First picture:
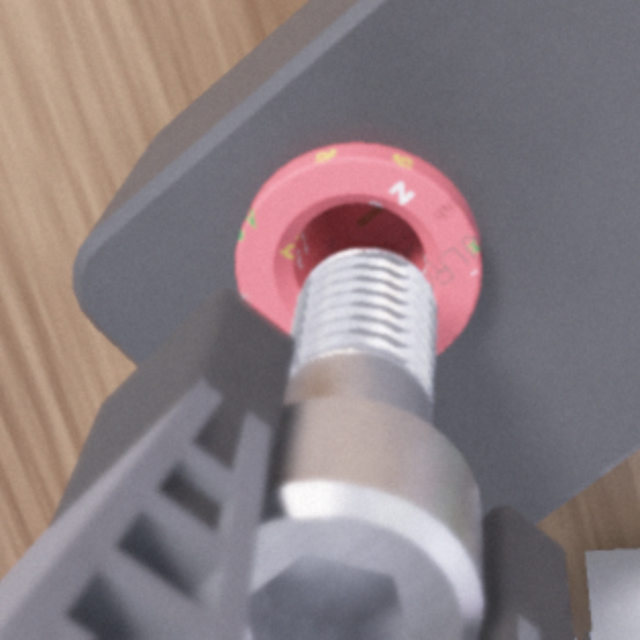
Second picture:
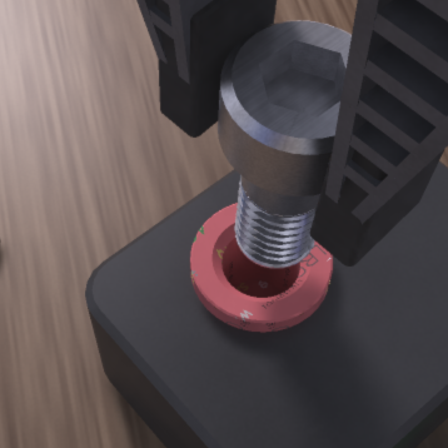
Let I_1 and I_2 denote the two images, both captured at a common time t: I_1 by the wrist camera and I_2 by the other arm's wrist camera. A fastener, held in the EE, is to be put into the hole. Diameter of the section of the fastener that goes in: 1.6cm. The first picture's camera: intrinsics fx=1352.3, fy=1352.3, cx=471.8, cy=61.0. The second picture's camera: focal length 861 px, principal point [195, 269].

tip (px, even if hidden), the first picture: [368, 306]
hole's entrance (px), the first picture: [358, 271]
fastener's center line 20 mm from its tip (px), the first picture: [354, 413]
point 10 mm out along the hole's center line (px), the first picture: [349, 312]
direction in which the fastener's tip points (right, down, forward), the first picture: [0.00, -0.36, 0.93]
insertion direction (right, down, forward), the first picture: [0.02, -0.31, 0.95]
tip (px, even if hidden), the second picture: [274, 234]
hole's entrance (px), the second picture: [261, 258]
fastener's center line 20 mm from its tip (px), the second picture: [285, 179]
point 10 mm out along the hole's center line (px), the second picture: [264, 232]
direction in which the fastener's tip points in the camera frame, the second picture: [-0.01, 0.44, 0.90]
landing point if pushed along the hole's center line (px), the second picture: [271, 257]
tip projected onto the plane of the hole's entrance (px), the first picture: [375, 270]
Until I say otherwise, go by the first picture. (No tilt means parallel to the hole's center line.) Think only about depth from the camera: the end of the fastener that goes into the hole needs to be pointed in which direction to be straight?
Away from the camera
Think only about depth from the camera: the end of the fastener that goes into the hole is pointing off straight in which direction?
Toward the camera
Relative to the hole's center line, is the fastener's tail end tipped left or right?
right
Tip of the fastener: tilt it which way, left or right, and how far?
2° to the right
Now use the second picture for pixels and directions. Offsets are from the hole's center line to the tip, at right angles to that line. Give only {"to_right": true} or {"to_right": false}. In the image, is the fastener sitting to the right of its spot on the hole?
{"to_right": true}
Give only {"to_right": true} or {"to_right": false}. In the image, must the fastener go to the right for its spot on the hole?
{"to_right": false}
